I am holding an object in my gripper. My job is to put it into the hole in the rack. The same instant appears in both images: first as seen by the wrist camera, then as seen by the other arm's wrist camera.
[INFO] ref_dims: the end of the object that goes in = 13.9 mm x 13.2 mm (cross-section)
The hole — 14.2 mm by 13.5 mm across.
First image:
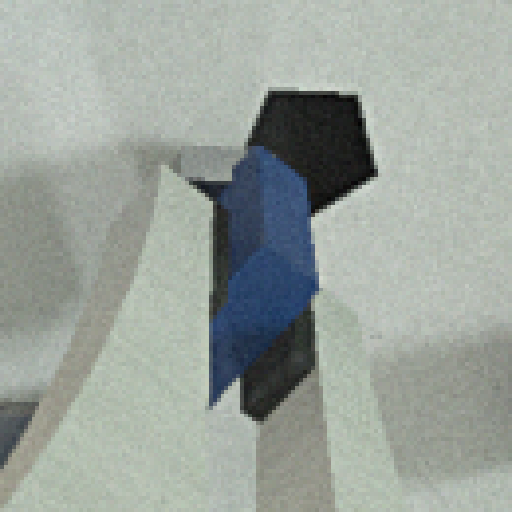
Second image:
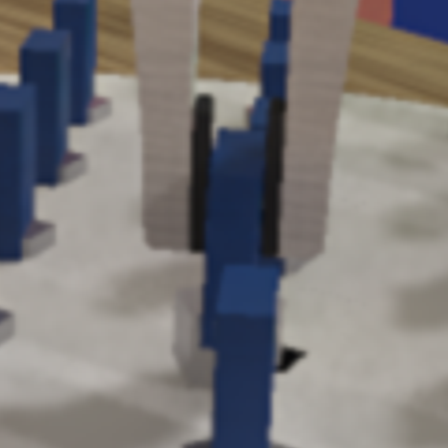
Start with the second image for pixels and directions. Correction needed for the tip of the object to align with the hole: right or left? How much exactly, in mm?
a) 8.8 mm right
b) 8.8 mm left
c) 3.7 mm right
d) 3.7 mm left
c

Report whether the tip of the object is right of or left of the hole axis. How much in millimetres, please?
Left, 3.7 mm

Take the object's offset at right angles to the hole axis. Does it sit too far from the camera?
No.

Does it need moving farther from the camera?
Yes.

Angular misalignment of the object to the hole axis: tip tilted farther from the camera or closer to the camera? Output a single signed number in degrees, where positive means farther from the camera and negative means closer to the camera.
5
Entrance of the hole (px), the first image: [309, 150]
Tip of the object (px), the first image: [222, 201]
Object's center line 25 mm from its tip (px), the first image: [225, 315]
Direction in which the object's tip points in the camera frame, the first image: [0.00, -0.34, 0.94]
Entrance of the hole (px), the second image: [254, 355]
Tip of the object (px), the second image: [224, 369]
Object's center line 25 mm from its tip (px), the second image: [237, 183]
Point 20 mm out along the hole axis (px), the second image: [262, 207]
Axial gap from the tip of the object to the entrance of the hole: 1.1 mm
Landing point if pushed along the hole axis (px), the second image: [224, 377]
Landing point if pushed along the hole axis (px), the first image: [222, 197]

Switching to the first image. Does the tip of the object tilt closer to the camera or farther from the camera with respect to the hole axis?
Closer

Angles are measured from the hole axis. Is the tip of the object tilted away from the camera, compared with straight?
No
